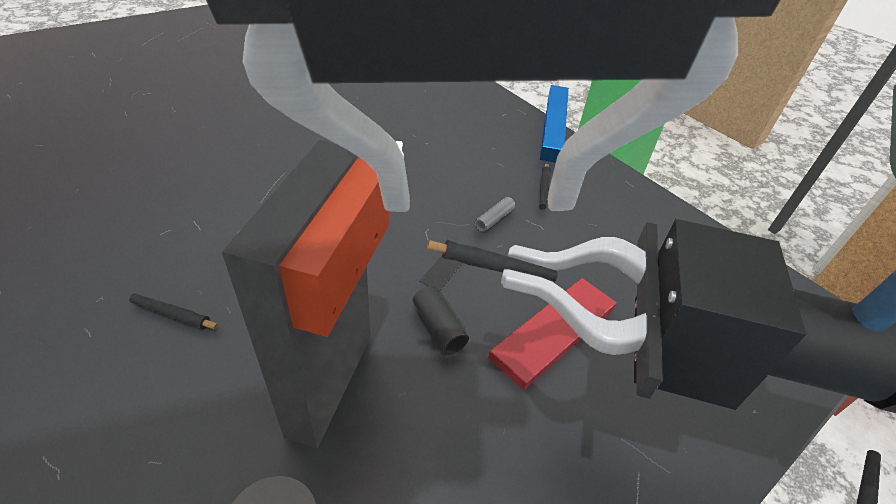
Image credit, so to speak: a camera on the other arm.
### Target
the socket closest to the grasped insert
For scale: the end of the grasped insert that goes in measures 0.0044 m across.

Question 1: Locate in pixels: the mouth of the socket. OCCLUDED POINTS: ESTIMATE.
(376, 237)
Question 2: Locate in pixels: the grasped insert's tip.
(428, 244)
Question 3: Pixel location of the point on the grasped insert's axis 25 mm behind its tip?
(477, 257)
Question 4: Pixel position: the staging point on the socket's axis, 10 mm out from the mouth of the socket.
(395, 242)
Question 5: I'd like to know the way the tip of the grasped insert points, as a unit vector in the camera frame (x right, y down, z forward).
[-0.95, -0.24, -0.21]
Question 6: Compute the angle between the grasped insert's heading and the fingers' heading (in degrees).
20
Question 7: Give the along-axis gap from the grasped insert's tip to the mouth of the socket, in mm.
26.2
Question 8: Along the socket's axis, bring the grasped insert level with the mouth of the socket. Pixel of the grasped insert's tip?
(375, 231)
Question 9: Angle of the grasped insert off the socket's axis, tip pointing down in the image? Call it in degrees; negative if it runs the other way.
0
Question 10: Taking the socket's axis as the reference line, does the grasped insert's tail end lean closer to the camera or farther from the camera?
farther
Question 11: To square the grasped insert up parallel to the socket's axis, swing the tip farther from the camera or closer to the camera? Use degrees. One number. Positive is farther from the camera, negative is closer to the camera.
20
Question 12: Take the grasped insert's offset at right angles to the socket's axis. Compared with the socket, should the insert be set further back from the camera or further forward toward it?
Further back
